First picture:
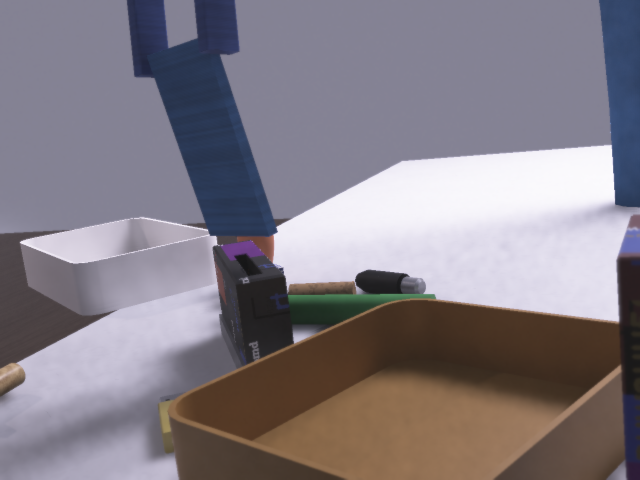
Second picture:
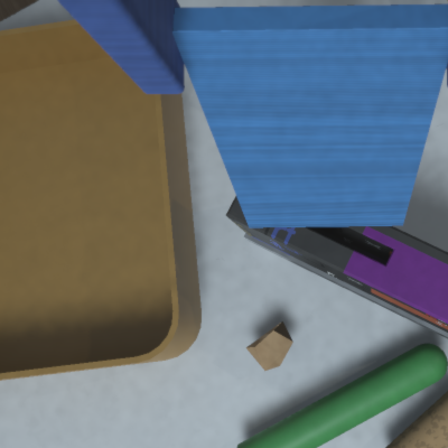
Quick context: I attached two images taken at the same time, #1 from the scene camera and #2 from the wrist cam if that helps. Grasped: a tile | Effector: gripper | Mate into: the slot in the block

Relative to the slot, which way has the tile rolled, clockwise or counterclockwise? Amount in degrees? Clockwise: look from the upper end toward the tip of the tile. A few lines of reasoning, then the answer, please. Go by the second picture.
Across its tip, its midline runs from [249, 220] to [402, 218]
Matched to the slot, that would run from [259, 187] to [395, 251]
So it's rolled about 28° counterclockwise
Answer: 28° counterclockwise
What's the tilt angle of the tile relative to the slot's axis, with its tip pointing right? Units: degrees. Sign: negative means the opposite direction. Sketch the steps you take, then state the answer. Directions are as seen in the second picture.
Tip at [325, 219]
50 mm back along its center line: [321, 144]
If it were straight, that would be at [310, 178]
The difference has a component of 11.2 px right
At about 3.87 px/mm, that's 11.2 / 3.87 = 2.9 mm
Its upper end leans asin(2.9 / 50) = 3° that way, so its tip points left
Answer: -3
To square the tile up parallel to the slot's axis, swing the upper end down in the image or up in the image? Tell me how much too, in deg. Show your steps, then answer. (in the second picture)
Tip at [325, 219]
50 mm back along its center line: [321, 144]
If it were straight, that would be at [310, 178]
The difference has a component of 34.8 px up in the image
At about 3.77 px/mm, that's 34.8 / 3.77 = 9.2 mm
Its upper end leans asin(9.2 / 50) = 11° that way, so its tip points down in the image
Answer: 11° down
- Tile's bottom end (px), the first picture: [242, 234]
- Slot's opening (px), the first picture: [247, 263]
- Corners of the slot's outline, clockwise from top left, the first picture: [233, 255], [245, 253], [262, 273], [248, 275]
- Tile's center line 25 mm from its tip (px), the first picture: [226, 187]
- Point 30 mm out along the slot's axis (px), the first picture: [239, 204]
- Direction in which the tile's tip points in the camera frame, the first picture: [0.29, 0.92, 0.25]
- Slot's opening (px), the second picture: [324, 225]
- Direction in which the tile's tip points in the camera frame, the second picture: [0.00, 0.30, 0.95]
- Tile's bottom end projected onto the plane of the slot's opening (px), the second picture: [329, 227]
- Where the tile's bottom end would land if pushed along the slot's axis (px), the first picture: [246, 263]
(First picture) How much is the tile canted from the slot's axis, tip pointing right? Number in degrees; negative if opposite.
11
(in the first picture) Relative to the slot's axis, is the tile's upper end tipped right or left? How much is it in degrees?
11° left
